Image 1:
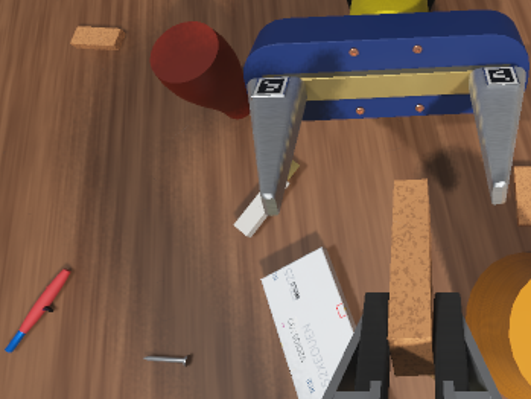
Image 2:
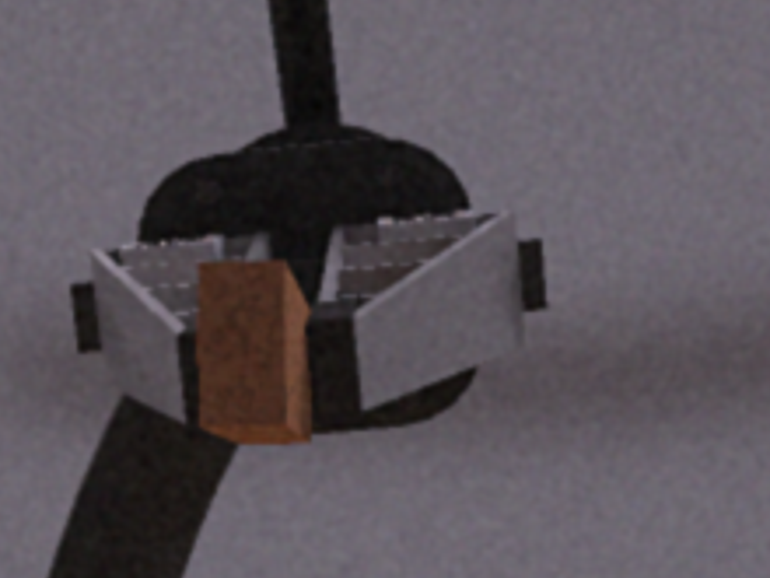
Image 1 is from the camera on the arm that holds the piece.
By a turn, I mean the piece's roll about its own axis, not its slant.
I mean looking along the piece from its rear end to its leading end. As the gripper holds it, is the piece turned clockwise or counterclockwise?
counterclockwise

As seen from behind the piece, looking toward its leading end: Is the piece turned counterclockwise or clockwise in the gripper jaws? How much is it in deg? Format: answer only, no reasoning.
counterclockwise, 4°

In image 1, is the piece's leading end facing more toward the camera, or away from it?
away

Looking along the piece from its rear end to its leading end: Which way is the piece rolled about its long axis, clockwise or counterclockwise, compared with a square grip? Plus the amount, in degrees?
counterclockwise, 4°

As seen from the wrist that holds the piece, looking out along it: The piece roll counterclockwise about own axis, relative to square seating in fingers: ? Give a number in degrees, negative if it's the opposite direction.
+4
